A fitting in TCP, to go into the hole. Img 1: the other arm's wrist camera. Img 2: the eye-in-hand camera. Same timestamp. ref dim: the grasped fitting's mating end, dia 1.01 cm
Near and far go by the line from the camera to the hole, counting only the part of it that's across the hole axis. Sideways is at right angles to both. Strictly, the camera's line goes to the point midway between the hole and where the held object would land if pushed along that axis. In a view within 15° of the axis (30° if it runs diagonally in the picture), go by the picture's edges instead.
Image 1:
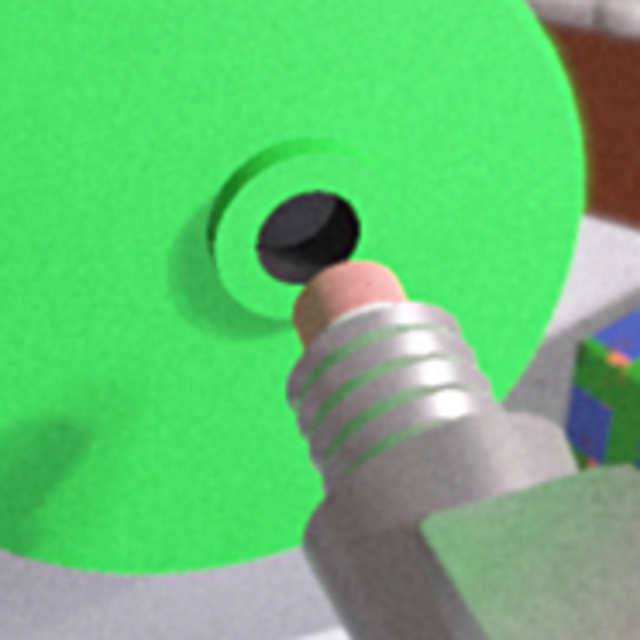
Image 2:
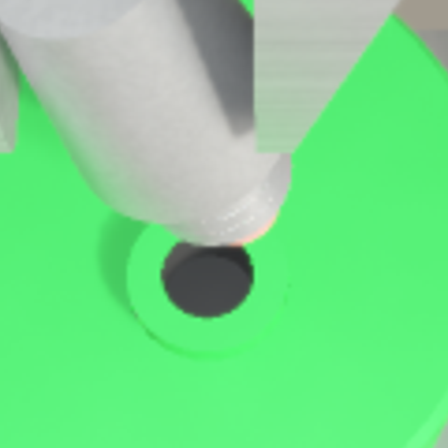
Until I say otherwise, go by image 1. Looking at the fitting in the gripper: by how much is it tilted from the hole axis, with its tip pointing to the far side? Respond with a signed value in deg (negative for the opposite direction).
-12
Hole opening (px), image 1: (309, 239)
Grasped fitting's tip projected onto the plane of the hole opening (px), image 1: (289, 210)
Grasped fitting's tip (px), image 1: (343, 299)
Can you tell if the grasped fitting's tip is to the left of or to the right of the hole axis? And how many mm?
Left, 0.2 mm
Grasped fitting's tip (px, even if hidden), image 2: (237, 204)
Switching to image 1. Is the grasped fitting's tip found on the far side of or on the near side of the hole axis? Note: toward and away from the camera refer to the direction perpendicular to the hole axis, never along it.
Near side
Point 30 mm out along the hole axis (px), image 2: (196, 168)
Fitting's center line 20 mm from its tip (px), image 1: (426, 479)
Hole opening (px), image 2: (207, 274)
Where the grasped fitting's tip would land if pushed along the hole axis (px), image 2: (239, 259)
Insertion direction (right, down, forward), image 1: [-0.32, -0.50, 0.80]
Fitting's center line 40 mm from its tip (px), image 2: (120, 21)
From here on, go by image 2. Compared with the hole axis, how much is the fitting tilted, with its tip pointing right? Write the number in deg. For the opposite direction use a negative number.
13
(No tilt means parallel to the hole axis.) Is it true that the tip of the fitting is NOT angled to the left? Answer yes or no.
yes
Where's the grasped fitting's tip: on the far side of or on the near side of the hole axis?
Far side
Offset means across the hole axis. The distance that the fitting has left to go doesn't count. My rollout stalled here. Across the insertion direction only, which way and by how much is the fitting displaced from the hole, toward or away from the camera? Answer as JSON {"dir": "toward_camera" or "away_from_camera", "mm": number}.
{"dir": "away_from_camera", "mm": 1.6}
